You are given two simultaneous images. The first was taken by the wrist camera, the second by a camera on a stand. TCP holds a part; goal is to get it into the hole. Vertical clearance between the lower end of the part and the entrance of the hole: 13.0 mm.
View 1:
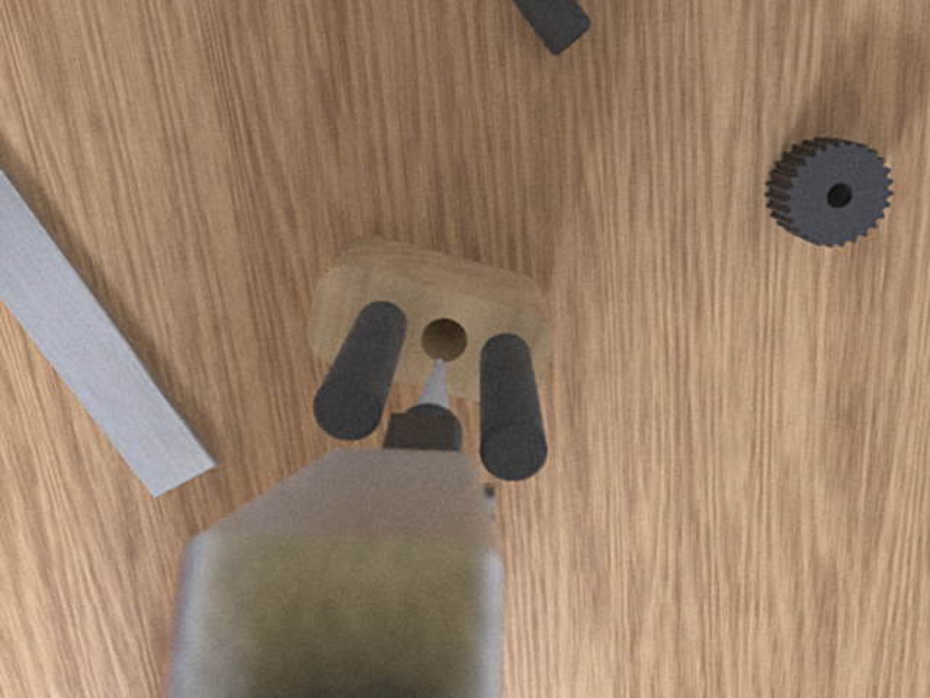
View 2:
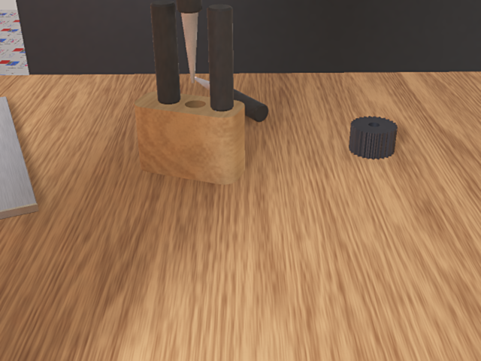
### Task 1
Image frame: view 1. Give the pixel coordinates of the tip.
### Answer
[439, 362]

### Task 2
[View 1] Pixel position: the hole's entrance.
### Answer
[444, 340]

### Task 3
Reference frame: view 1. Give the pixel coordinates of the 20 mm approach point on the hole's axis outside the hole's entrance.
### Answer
[440, 367]

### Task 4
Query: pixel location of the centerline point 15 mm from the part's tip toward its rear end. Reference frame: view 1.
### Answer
[436, 385]

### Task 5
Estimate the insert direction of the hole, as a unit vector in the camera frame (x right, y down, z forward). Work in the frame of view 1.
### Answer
[0.02, -0.33, 0.94]

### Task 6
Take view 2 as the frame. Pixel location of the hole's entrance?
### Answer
[195, 104]

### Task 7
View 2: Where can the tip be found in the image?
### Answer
[193, 82]

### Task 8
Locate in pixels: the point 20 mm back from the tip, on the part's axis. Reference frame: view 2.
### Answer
[191, 46]

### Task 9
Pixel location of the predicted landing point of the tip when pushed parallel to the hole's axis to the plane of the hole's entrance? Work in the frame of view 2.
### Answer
[194, 104]

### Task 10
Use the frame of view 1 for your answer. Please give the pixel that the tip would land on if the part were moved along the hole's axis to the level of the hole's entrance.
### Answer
[442, 344]

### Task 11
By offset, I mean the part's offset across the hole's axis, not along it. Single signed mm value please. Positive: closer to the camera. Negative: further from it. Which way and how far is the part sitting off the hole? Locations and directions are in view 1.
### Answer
-1.3

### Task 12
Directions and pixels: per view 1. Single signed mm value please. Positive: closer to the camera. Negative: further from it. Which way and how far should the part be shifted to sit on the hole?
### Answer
1.3
